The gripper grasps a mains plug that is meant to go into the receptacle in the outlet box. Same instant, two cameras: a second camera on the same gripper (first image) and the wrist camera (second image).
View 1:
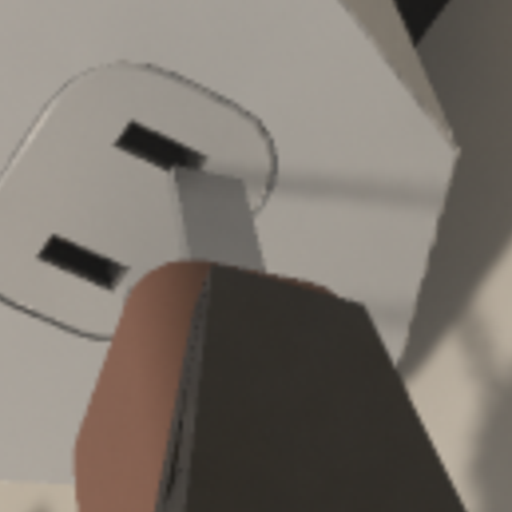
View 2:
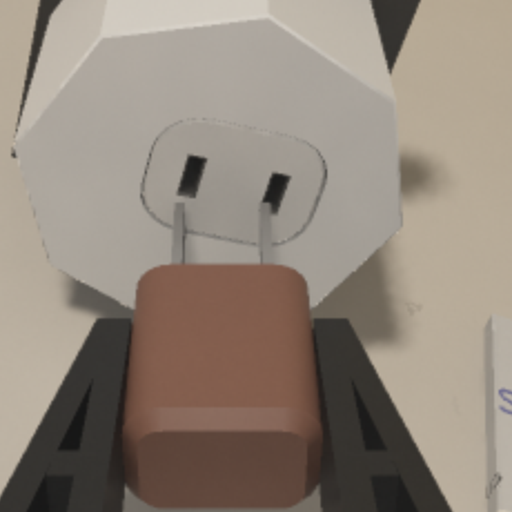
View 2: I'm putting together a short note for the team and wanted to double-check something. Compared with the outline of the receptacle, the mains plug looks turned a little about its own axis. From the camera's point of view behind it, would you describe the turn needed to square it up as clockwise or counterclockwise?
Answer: Clockwise
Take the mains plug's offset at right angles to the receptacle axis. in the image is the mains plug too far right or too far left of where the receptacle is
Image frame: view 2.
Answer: too far left
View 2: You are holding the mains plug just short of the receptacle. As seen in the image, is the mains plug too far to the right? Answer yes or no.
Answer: No
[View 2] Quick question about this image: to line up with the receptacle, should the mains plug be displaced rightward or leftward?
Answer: It should be displaced rightward.
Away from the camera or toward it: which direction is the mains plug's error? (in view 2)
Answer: Away from the camera.
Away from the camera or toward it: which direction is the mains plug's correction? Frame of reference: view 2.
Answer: Toward the camera.
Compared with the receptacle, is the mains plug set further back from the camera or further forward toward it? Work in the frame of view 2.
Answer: Further back
